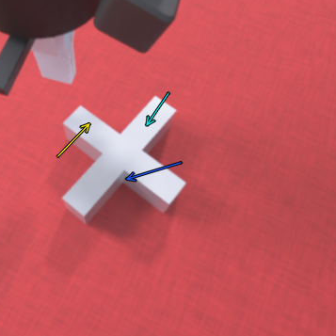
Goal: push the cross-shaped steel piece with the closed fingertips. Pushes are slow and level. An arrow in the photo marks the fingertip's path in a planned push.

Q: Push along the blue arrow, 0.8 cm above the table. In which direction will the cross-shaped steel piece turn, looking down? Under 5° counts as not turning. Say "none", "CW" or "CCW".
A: CW
